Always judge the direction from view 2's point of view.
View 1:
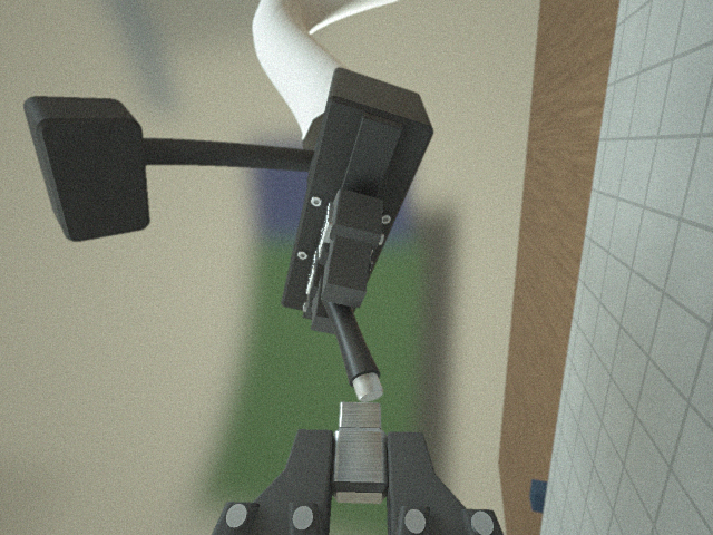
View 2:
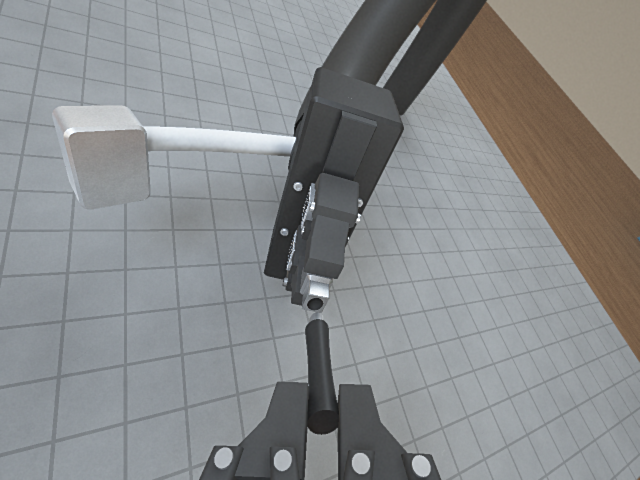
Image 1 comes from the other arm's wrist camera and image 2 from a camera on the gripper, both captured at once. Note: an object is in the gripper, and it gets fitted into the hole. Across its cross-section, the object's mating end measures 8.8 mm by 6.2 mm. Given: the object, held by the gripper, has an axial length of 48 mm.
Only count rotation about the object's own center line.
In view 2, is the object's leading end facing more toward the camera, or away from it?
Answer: Away
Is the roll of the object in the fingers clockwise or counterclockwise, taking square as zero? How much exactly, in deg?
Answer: Clockwise, 15 degrees
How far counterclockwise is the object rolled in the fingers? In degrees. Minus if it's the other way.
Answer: -15
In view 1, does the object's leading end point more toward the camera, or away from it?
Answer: Toward
